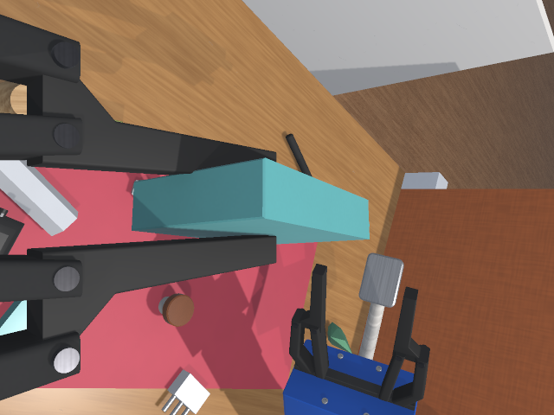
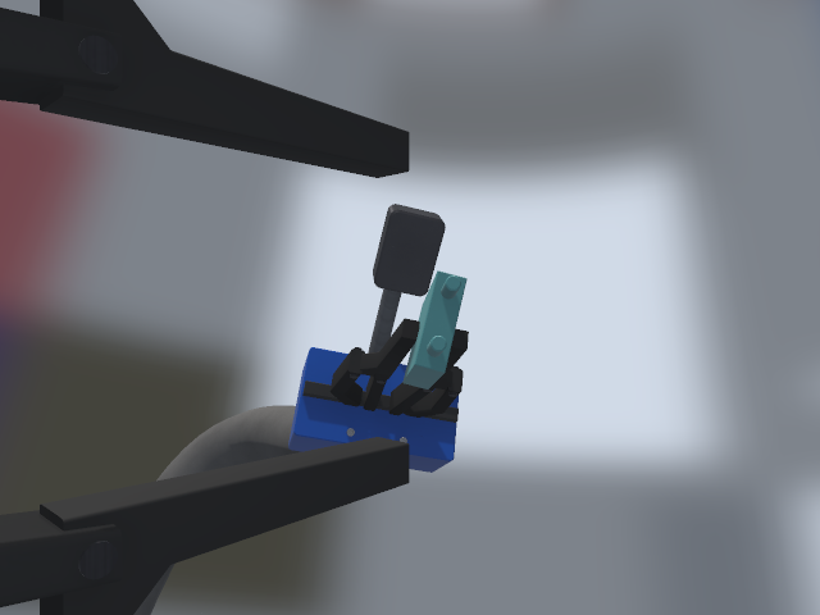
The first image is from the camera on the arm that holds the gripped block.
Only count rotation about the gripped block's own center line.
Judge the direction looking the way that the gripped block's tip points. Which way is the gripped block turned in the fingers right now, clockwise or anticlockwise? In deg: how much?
Anticlockwise, 5.2°

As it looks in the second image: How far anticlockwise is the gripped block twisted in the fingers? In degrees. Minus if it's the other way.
-5.2

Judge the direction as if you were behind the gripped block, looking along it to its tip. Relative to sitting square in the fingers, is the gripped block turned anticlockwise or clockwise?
Anticlockwise

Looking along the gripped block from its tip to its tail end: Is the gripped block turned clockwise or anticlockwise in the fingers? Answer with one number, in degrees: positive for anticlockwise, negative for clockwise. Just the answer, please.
-5.2
